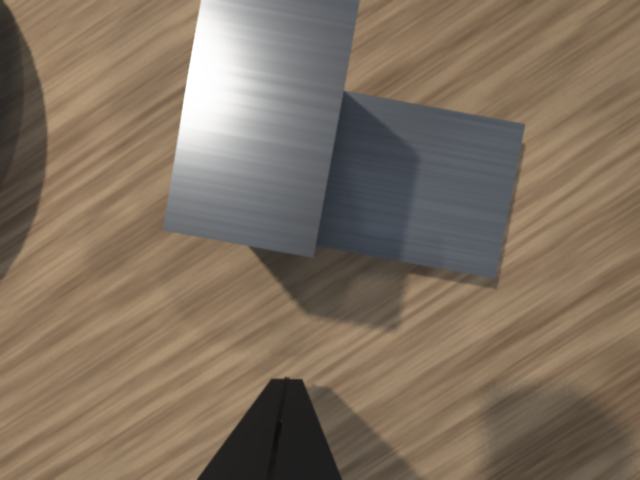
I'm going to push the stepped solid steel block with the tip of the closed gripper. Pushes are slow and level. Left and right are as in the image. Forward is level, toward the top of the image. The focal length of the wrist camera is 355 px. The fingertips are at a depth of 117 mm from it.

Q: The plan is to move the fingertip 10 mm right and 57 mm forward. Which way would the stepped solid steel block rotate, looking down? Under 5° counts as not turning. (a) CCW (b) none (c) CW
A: b

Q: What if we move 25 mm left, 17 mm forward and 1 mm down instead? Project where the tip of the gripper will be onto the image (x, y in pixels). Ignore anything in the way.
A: [210, 339]
